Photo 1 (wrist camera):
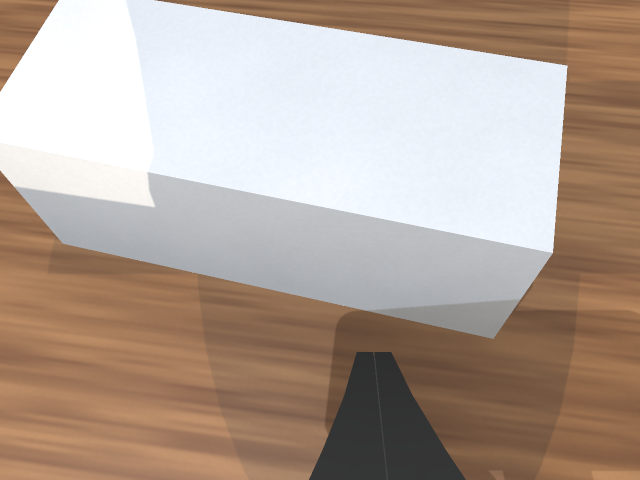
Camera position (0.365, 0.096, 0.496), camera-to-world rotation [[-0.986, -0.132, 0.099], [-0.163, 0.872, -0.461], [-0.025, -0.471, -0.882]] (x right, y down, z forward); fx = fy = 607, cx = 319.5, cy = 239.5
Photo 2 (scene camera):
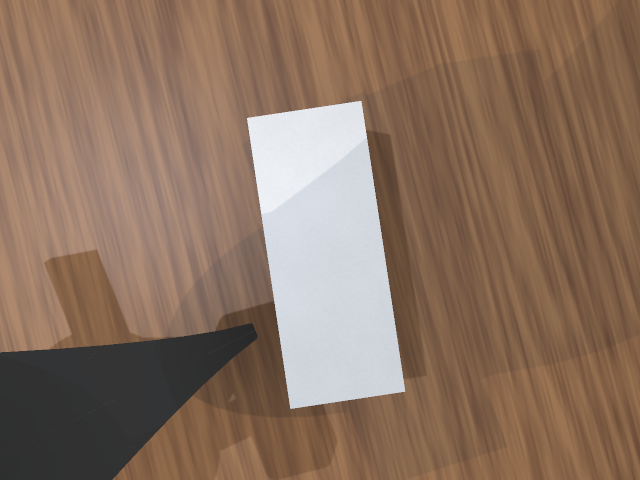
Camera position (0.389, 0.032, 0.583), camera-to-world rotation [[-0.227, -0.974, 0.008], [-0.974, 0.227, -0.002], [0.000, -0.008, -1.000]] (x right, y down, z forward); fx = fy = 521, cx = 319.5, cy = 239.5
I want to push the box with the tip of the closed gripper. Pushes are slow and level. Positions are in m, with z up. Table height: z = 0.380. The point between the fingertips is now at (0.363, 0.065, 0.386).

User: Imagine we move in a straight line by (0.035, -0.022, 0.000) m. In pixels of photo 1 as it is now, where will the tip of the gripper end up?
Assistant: (214, 246)

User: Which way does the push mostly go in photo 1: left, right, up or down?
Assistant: left

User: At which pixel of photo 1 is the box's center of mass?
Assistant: (284, 165)

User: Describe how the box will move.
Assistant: It slides, and turns clockwise by about 10° (seen from above).

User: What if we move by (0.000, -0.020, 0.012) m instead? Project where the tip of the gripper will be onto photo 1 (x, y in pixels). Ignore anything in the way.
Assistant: (389, 248)

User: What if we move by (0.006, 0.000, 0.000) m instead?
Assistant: (340, 369)
